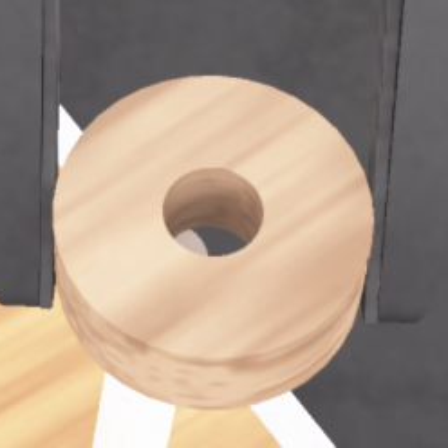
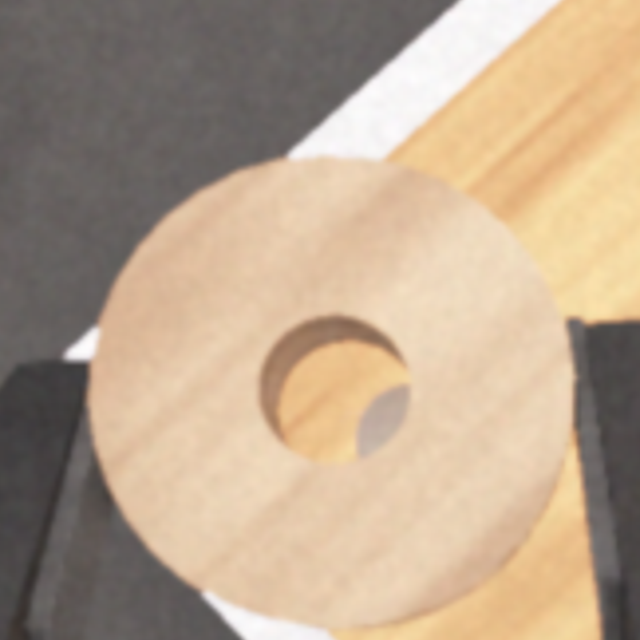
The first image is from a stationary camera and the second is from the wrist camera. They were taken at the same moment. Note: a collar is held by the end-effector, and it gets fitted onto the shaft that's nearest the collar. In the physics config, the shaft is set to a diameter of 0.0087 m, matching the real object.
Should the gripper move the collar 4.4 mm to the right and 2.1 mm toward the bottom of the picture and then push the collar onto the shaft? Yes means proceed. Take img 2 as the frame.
No. Tilt the collar's back end 4° to the left and 5° toward the bottom of the picture, pivoting on its leading end. Then make that move, and slide it straight on.
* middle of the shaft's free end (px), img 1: [167, 256]
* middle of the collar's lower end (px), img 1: [208, 269]
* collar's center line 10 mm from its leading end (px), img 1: [212, 223]
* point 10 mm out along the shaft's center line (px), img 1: [177, 205]
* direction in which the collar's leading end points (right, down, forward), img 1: [0.01, 0.55, 0.83]
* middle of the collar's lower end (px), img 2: [350, 411]
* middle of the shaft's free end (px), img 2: [414, 441]
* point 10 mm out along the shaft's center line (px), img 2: [395, 437]
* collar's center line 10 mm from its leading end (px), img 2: [338, 394]
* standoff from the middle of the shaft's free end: 2.2 mm
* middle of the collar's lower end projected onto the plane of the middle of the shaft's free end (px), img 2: [354, 412]
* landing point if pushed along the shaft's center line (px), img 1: [205, 280]
